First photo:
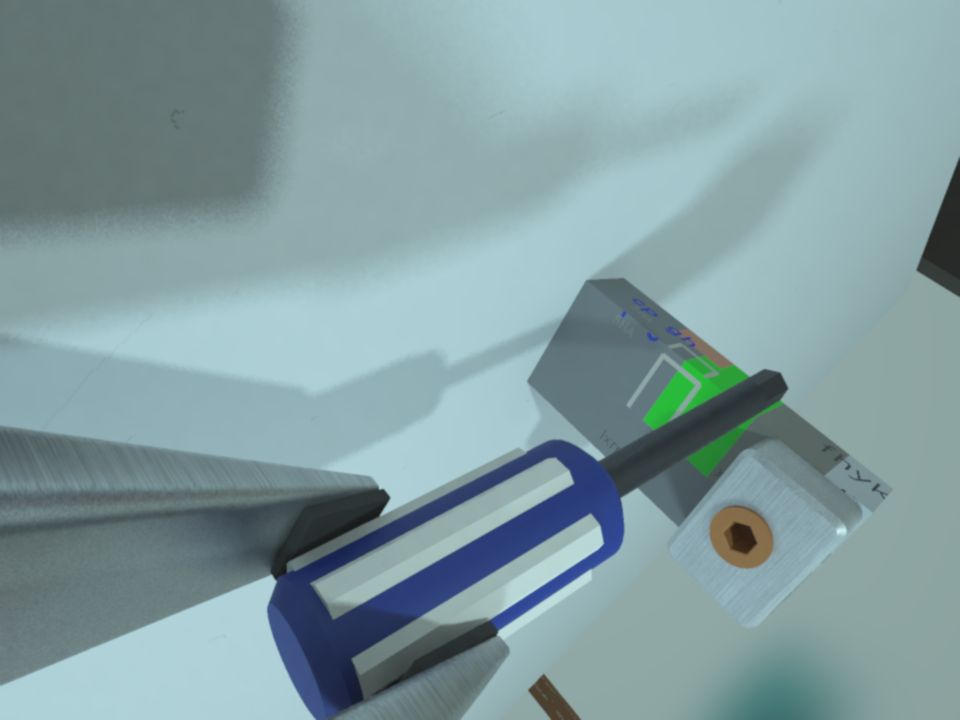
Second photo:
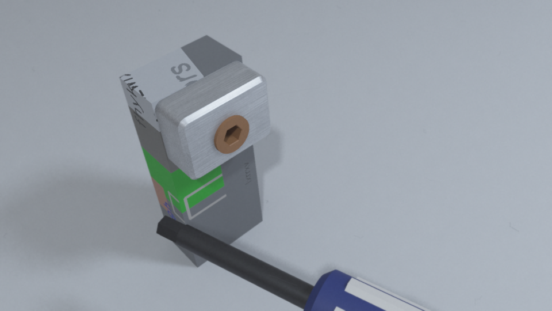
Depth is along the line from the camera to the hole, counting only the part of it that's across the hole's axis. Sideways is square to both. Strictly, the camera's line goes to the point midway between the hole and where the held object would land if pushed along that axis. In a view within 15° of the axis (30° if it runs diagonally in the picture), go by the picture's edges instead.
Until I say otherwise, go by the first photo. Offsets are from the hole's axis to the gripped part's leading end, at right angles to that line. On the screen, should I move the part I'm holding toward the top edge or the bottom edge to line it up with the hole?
bottom

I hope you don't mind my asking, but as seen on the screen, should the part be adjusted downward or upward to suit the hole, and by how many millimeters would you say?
Downward, 28 mm

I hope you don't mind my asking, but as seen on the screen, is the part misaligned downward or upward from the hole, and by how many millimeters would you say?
Upward, 28 mm

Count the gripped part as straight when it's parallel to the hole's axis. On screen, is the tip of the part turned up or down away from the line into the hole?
up

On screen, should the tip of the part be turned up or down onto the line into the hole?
down

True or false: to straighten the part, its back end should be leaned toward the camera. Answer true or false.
true

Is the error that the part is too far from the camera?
No

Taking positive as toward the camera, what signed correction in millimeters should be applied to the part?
-35 mm
